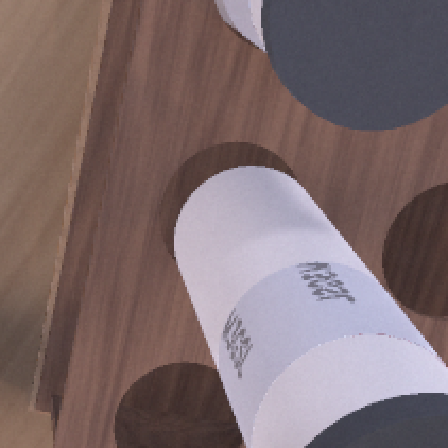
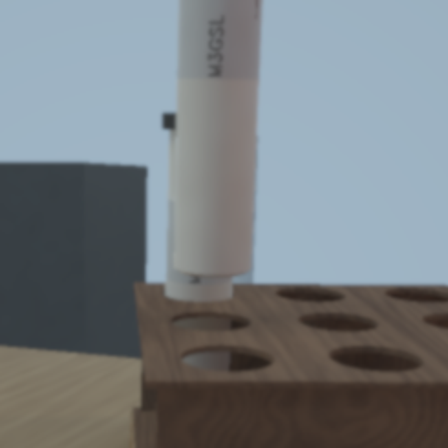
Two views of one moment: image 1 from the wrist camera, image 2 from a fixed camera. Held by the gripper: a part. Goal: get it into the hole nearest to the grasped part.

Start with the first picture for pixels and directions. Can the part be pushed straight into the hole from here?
Yes. It's lined up and straight, so guide it straight in.
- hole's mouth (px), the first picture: (231, 214)
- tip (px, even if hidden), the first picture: (245, 237)
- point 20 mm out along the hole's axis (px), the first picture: (247, 239)
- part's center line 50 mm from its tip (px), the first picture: (293, 321)
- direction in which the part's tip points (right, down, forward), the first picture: [0.00, -0.43, 0.90]
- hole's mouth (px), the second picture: (211, 321)
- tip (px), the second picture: (212, 270)
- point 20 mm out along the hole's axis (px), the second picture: (213, 266)
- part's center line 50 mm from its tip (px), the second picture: (216, 123)
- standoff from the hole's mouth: 18.6 mm
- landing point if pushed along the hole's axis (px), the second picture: (210, 321)
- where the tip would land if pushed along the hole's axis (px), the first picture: (230, 213)

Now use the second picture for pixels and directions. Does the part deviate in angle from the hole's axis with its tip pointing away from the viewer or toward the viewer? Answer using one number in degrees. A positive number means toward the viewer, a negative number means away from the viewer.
-1
